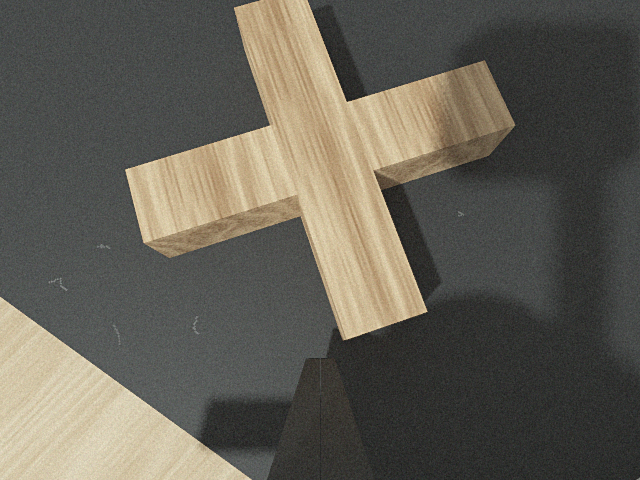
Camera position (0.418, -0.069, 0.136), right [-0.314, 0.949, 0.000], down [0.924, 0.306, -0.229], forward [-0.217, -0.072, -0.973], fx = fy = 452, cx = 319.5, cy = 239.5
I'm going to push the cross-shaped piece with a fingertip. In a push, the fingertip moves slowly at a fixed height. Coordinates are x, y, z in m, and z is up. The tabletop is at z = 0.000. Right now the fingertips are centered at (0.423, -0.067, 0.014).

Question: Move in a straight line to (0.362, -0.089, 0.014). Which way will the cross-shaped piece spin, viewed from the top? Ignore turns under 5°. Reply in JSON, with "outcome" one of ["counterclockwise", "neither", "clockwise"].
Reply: {"outcome": "neither"}

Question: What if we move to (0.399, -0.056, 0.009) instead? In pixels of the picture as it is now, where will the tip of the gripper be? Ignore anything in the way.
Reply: (384, 295)

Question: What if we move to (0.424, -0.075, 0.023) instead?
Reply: (288, 362)

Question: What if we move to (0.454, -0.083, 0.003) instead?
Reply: (227, 459)

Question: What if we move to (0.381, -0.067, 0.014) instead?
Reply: (367, 220)

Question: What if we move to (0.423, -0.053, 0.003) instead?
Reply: (368, 382)
